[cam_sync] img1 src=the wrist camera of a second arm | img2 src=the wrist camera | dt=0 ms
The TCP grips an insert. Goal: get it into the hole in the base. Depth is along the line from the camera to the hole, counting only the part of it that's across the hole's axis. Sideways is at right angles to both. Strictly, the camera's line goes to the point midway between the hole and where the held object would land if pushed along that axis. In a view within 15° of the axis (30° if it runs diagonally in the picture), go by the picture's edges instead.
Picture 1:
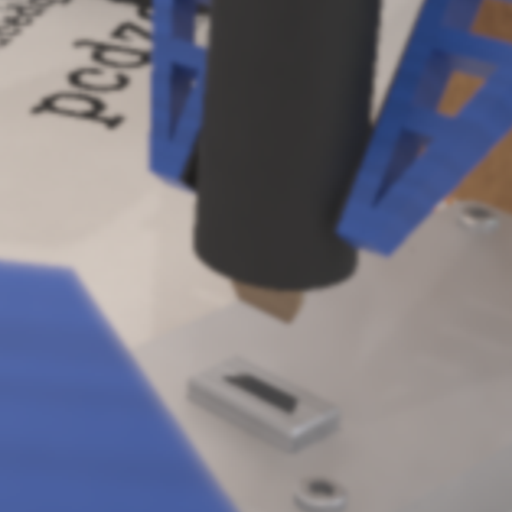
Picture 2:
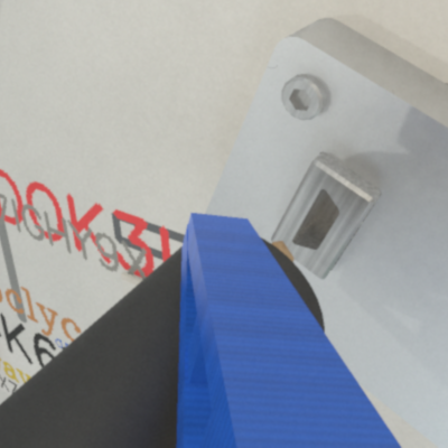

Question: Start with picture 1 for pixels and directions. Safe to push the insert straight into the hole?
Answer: Yes. It's lined up and straight, so guide it straight in.
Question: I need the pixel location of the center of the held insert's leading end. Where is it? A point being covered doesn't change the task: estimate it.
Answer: (269, 308)
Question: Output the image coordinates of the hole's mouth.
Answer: (264, 391)
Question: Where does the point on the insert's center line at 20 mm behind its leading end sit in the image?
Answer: (285, 123)
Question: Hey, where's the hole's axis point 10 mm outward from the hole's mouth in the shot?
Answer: (271, 301)
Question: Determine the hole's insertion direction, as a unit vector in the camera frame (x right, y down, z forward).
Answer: [-0.04, 0.96, 0.29]
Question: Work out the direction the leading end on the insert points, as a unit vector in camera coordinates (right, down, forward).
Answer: [-0.04, 0.96, 0.29]
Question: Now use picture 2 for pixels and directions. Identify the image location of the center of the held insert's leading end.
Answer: (277, 267)
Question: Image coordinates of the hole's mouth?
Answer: (317, 223)
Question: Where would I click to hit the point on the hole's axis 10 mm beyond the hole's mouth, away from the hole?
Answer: (274, 272)
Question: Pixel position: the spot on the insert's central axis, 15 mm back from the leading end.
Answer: (189, 368)
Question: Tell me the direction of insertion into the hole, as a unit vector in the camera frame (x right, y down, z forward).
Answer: [0.55, -0.35, 0.76]
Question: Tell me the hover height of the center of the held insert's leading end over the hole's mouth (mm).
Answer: 9.2
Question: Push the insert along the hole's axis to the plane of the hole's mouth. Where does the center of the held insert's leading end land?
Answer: (316, 222)
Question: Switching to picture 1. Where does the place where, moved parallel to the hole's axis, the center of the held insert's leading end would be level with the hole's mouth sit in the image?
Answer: (263, 391)
